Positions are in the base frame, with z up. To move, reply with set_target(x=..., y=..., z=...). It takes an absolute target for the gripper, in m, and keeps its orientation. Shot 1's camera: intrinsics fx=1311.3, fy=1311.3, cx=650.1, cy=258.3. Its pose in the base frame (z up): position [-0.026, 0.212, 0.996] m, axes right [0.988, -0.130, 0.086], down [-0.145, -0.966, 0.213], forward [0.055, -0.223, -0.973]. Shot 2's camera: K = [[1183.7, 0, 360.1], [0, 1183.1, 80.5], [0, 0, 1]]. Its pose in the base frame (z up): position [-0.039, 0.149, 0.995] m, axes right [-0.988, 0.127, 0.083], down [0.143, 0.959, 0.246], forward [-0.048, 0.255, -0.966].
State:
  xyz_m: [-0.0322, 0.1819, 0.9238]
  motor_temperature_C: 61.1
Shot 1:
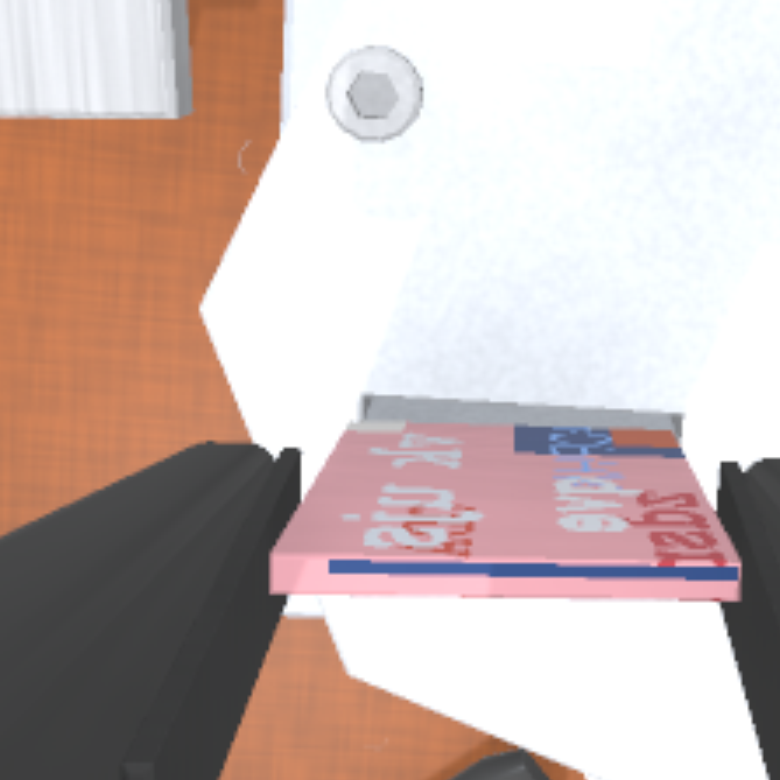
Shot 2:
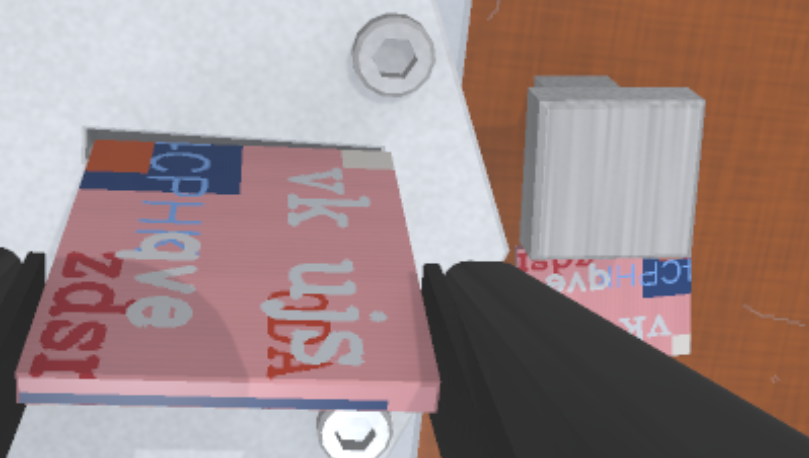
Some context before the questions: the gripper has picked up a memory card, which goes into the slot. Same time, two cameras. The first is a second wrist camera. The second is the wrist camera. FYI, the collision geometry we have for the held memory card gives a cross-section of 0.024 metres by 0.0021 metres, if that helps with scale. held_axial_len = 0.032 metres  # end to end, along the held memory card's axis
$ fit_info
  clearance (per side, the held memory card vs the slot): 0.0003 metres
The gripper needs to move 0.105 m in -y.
set_target(x=-0.0322, y=0.0769, z=0.9238)

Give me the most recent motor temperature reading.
61.1 C
